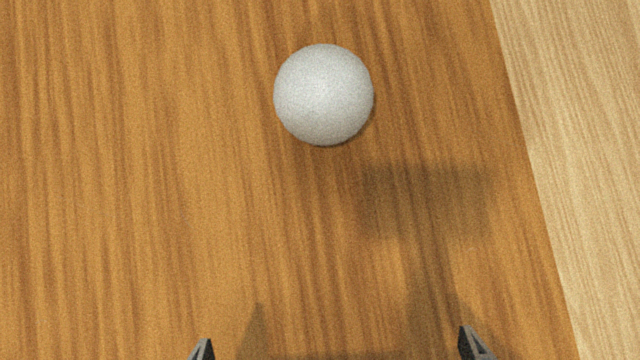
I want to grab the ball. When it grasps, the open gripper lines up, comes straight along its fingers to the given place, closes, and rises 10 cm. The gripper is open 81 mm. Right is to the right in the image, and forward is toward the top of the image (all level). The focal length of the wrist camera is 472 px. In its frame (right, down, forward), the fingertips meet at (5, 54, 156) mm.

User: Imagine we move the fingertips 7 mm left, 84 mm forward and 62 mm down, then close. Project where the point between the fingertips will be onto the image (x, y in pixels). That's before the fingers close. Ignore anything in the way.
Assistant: (318, 144)

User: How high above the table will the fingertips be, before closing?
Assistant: 16 mm

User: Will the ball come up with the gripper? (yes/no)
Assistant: no
